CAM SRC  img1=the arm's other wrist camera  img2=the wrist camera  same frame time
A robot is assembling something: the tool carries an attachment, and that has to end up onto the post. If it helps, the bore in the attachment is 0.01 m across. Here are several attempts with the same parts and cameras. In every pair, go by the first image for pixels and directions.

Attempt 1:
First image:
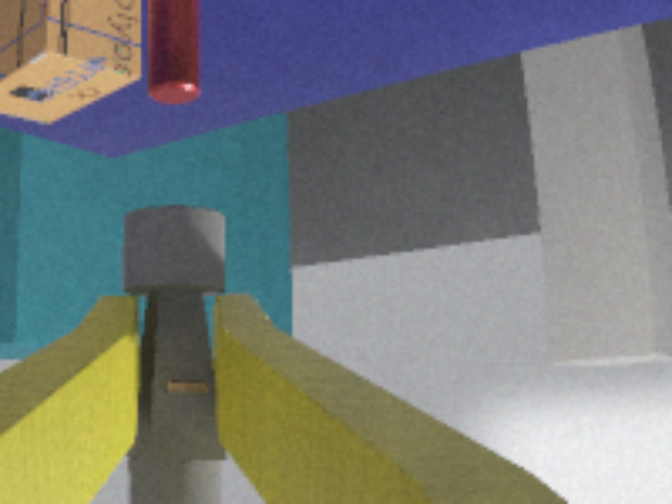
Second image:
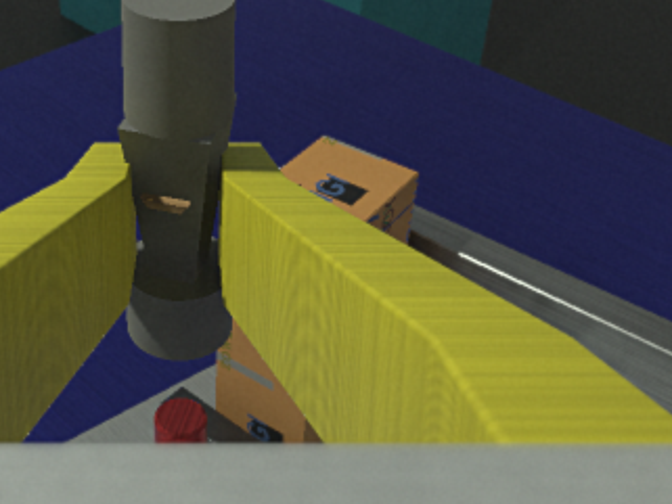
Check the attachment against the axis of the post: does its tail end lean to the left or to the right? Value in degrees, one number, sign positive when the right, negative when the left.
0.0
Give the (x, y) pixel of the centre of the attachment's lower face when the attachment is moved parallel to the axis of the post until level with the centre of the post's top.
(174, 95)
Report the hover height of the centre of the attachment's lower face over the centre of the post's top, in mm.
22.6

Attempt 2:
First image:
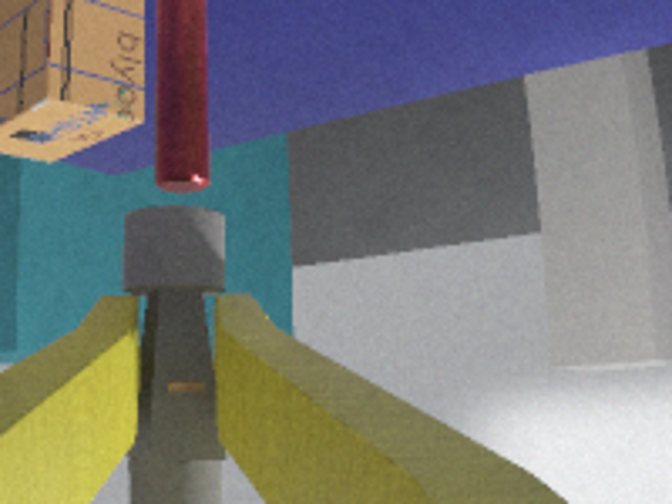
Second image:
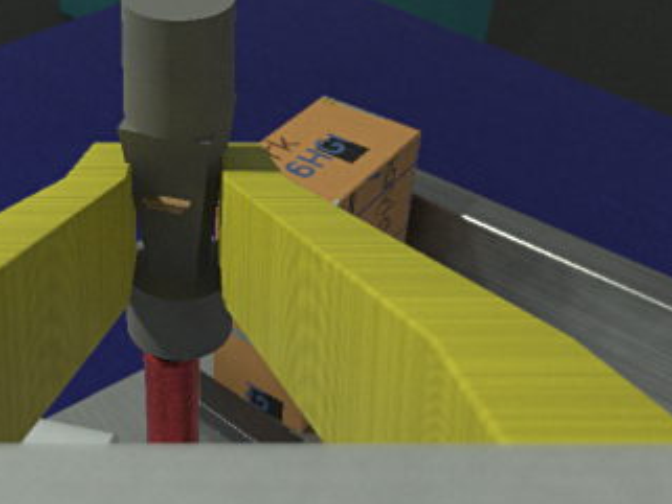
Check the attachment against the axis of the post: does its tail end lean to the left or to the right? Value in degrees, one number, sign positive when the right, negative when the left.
-0.1
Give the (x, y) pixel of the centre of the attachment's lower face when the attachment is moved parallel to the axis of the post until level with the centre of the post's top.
(174, 185)
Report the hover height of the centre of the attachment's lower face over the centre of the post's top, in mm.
5.6

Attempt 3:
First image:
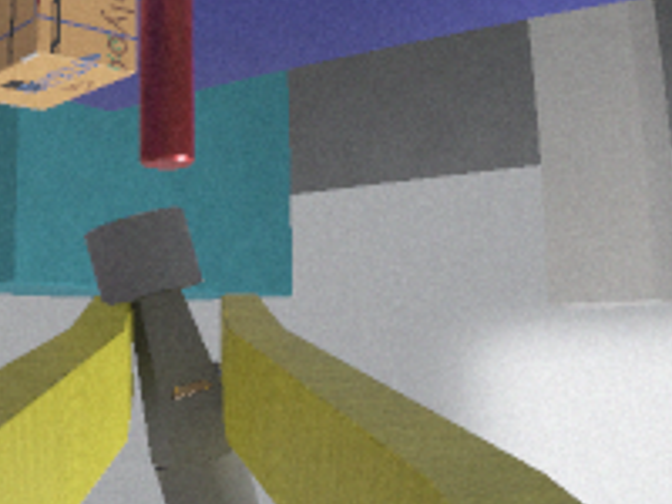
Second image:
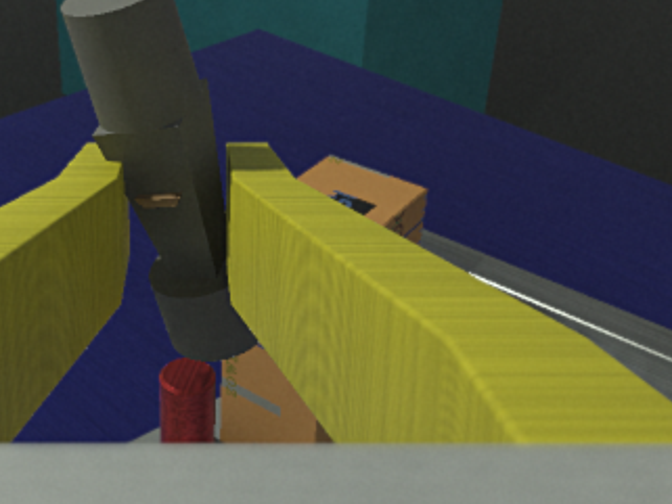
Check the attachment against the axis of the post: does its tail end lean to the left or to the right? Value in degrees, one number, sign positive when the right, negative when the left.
15.5
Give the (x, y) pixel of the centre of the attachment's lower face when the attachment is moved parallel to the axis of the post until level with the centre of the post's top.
(133, 165)
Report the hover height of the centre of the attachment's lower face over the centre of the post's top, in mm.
10.0
